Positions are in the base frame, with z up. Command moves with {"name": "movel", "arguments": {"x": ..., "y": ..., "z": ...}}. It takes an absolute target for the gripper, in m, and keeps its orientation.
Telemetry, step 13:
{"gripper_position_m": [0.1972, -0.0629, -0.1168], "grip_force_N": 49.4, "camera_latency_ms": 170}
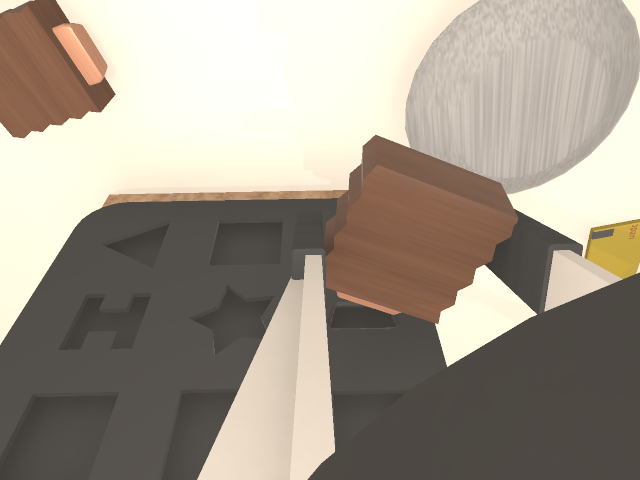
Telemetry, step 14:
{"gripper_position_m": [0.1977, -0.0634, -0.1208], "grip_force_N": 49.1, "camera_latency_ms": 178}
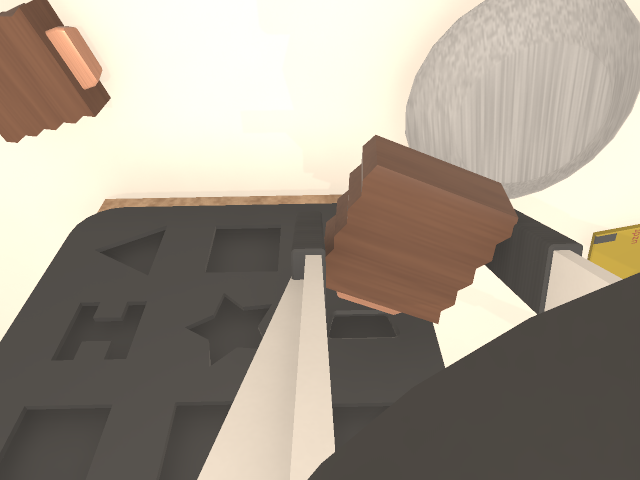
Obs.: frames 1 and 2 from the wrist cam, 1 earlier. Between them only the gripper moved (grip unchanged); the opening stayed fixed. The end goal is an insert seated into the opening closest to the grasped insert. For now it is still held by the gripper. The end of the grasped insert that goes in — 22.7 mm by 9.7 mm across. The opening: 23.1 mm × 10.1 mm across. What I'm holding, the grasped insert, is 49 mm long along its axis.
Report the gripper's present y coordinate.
-0.0634
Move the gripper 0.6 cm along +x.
{"name": "movel", "arguments": {"x": 0.2037, "y": -0.0634, "z": -0.1208}}
